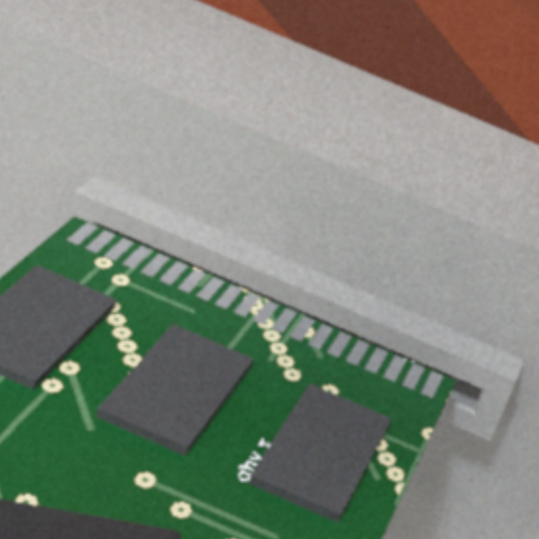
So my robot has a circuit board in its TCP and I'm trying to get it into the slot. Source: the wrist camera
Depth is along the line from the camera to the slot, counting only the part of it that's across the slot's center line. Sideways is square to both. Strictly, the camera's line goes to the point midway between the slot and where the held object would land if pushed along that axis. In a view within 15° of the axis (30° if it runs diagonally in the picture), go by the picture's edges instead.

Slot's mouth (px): [284, 317]
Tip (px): [263, 302]
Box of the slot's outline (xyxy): [90, 223, 482, 411]
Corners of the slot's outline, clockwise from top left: [95, 223], [482, 390], [473, 411], [90, 245]
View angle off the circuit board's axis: 41.1 deg
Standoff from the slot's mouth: 2 mm
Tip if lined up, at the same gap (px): [277, 326]
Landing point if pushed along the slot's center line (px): [270, 293]

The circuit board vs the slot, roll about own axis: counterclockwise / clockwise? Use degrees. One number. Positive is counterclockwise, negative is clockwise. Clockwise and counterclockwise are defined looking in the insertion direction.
0.0

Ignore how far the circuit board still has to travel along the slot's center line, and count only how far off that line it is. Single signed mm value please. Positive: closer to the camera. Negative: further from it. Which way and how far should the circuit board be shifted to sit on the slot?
-1

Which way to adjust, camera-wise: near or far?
Far.

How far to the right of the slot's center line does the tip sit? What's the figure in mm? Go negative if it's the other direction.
-3

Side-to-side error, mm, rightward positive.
-3 mm
